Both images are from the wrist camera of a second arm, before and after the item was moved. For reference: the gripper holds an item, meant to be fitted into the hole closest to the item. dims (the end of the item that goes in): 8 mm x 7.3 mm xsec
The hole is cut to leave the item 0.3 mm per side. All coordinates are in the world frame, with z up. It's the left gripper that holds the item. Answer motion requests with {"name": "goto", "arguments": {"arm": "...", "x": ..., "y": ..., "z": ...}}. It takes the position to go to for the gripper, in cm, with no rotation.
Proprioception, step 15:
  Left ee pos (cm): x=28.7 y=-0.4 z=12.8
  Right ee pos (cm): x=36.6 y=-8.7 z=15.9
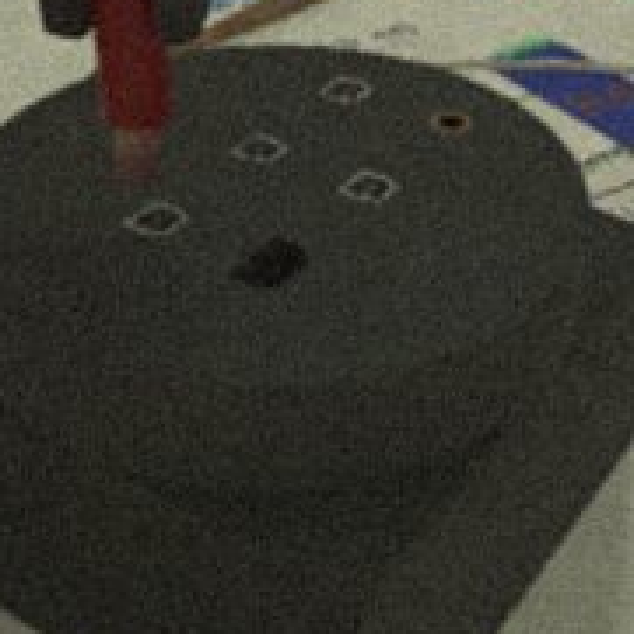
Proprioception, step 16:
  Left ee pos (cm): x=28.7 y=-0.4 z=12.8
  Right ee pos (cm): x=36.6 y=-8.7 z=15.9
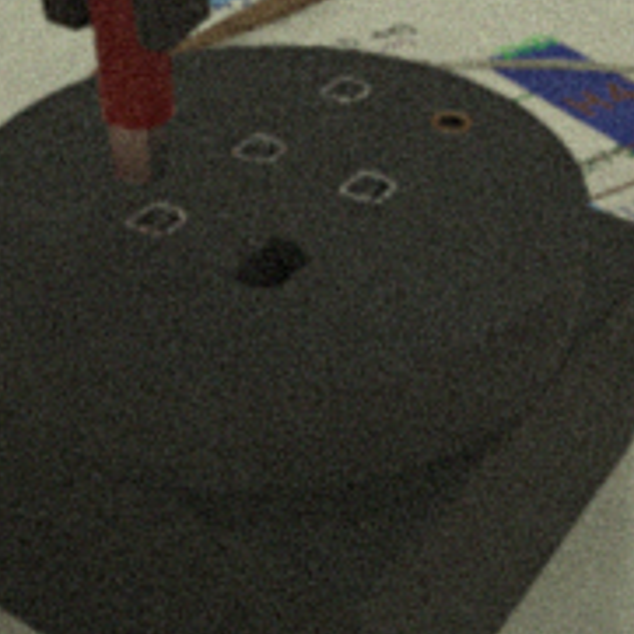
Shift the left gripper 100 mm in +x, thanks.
{"name": "goto", "arguments": {"arm": "left", "x": 38.7, "y": -0.4, "z": 12.8}}
